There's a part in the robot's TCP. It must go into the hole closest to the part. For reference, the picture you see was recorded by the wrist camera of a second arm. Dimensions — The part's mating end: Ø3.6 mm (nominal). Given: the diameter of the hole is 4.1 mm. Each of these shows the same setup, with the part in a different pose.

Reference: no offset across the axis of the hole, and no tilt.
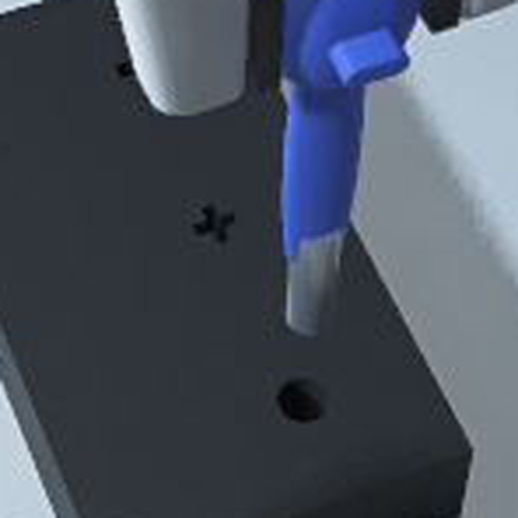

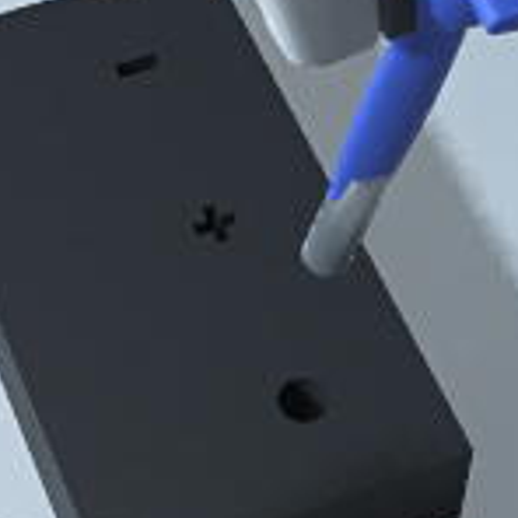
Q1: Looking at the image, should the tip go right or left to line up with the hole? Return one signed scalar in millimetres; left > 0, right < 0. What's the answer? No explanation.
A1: 0.8
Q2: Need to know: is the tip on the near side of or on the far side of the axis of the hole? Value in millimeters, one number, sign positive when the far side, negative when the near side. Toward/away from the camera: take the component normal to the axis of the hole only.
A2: 0.8
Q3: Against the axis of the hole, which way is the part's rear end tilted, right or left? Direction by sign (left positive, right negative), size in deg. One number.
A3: -11
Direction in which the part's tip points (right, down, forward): [-0.22, 0.58, 0.78]

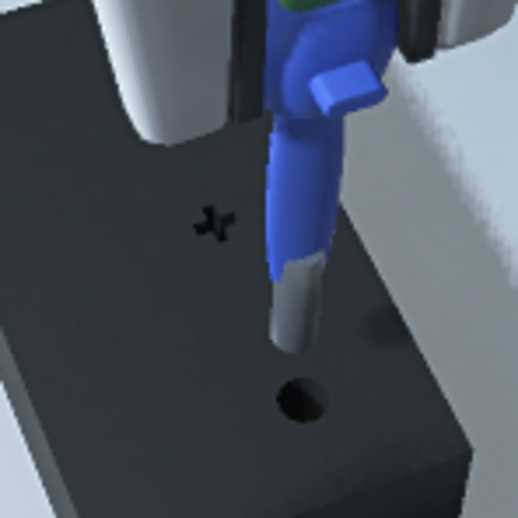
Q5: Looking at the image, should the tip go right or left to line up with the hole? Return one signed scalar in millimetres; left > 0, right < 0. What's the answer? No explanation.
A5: -1.1
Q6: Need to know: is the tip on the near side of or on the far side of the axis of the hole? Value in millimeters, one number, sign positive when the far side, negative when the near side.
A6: 1.7
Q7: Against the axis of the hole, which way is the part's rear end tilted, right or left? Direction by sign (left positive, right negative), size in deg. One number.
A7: 0
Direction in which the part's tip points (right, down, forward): [-0.03, 0.62, 0.78]

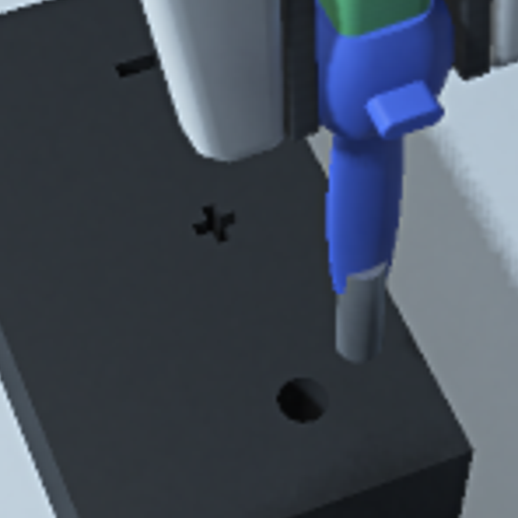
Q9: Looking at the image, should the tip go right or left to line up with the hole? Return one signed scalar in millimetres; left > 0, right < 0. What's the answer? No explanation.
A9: 3.9
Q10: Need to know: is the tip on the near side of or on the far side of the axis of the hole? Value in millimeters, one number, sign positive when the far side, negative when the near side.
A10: 2.3
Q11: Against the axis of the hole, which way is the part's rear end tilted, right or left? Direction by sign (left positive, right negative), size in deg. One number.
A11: 2
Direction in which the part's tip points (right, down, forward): [0.01, 0.61, 0.79]

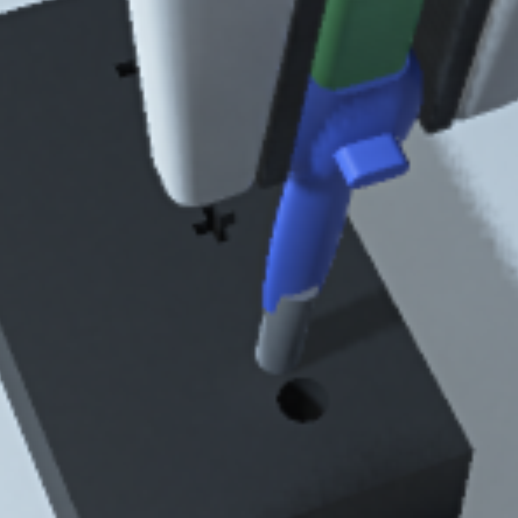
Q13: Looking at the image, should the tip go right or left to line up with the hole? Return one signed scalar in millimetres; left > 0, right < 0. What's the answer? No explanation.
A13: -2.2
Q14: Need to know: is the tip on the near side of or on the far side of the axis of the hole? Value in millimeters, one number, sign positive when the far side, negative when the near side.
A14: 3.7
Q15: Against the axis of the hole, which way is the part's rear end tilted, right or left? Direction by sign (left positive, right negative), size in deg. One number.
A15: -5
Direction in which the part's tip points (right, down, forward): [-0.11, 0.57, 0.82]

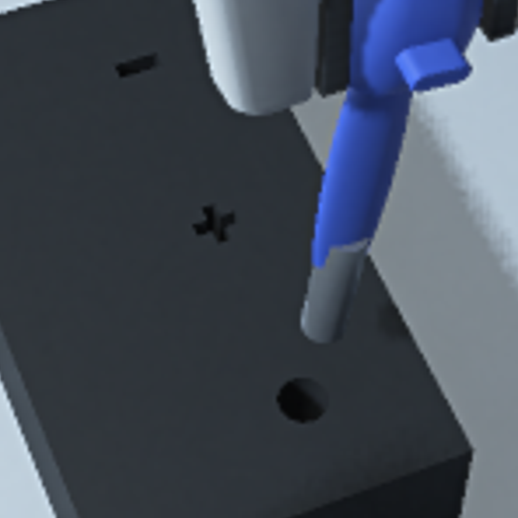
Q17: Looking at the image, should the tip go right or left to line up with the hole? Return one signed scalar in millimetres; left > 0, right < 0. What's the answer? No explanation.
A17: 1.1
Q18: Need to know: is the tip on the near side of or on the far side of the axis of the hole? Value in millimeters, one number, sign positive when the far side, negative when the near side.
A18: 3.6
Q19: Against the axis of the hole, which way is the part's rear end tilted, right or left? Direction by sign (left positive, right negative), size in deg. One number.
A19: -5
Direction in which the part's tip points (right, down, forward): [-0.12, 0.65, 0.75]

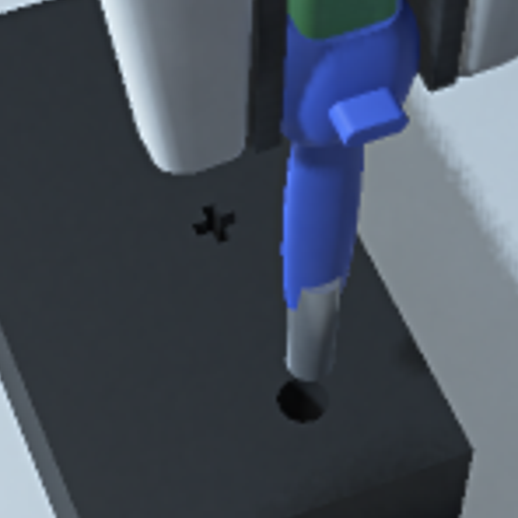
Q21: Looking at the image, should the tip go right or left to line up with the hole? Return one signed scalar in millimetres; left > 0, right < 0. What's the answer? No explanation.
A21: 0.3
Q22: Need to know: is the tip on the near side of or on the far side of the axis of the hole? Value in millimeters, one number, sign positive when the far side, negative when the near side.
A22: -1.4
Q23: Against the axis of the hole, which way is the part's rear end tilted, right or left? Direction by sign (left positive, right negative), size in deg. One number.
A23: 0
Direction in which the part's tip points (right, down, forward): [-0.03, 0.62, 0.78]

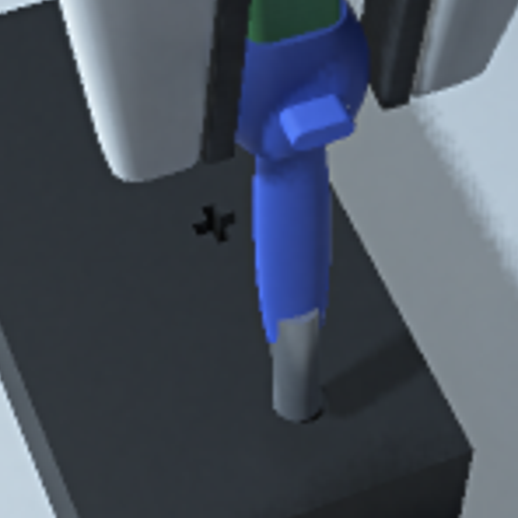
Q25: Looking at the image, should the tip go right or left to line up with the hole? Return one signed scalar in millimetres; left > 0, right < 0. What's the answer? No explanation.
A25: -0.4
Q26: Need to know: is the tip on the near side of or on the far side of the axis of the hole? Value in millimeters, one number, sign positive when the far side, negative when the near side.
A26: -2.1
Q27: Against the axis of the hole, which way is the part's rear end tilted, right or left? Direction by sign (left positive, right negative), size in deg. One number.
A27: 4
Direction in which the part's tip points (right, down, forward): [0.03, 0.70, 0.71]
